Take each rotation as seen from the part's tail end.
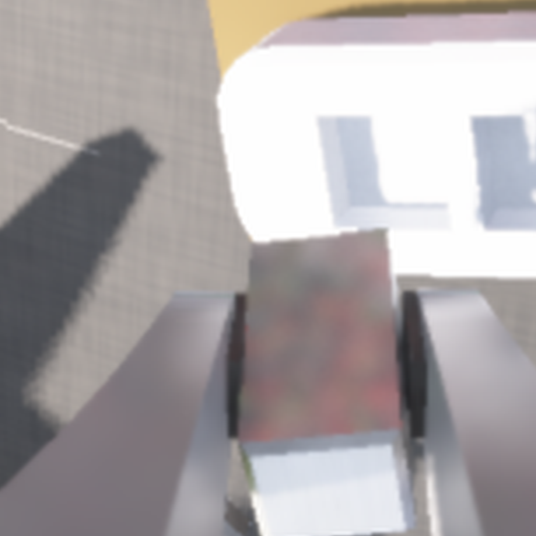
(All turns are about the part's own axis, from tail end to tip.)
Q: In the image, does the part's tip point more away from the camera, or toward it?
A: Away
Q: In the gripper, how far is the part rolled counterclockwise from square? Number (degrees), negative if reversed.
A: 7
